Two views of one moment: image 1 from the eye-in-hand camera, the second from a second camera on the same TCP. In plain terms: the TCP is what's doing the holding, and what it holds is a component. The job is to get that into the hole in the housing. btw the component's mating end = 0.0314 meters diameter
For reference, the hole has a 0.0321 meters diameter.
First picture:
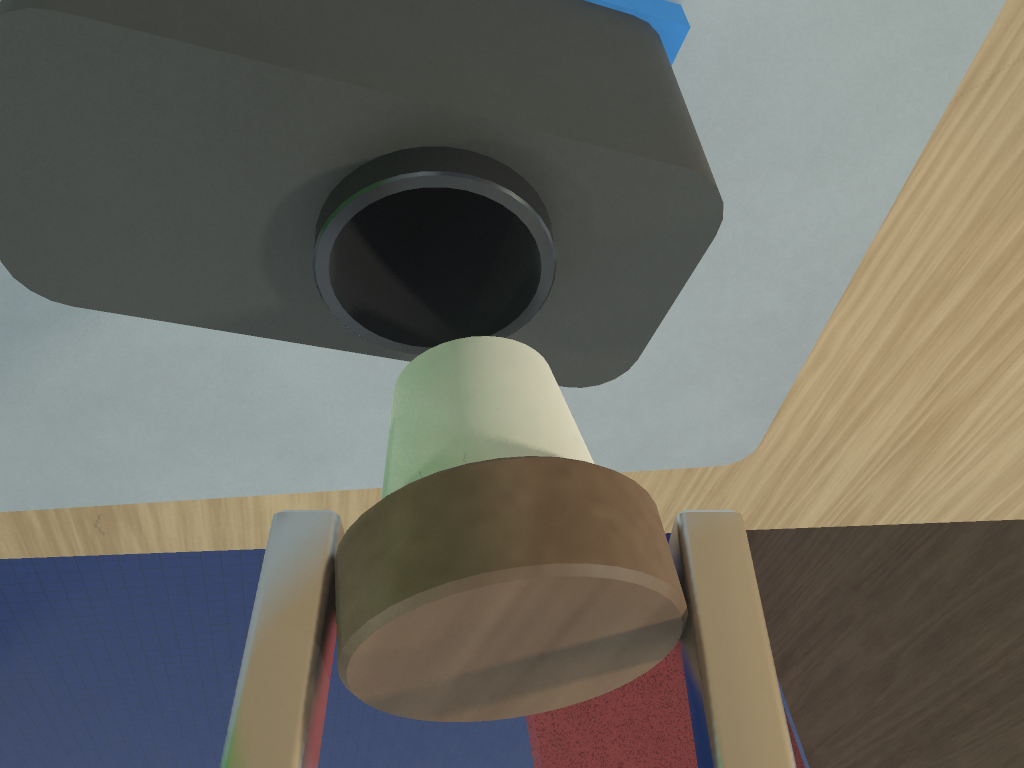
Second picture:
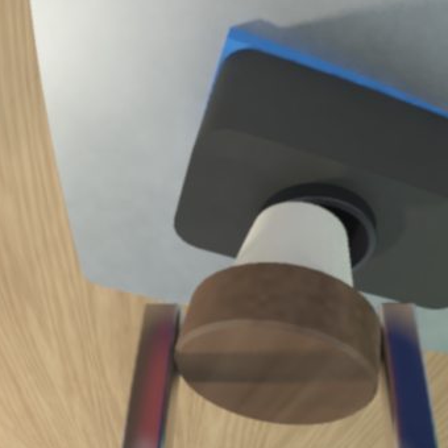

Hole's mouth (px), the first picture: (436, 274)
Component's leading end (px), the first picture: (473, 391)
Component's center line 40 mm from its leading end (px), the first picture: (513, 632)
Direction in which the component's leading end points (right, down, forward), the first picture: [-0.15, -0.76, 0.63]
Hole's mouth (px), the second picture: (315, 243)
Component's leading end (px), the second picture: (299, 237)
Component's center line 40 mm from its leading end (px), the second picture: (276, 369)
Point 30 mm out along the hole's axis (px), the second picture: (312, 327)
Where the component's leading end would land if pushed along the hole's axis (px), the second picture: (301, 207)
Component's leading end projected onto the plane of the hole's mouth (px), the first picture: (470, 338)

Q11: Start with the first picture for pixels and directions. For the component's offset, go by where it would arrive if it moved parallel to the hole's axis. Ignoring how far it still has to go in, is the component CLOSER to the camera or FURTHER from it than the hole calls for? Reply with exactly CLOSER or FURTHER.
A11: FURTHER

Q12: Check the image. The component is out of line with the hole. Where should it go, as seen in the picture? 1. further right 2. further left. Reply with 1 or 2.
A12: 2

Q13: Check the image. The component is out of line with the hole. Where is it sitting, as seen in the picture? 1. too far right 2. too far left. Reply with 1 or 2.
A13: 1

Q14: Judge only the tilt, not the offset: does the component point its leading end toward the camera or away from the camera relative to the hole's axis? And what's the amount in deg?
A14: Toward, 1 degree

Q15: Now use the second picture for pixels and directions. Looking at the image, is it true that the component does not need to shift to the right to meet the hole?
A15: No

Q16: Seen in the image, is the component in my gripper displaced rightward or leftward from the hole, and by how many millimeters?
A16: Leftward, 4.6 mm
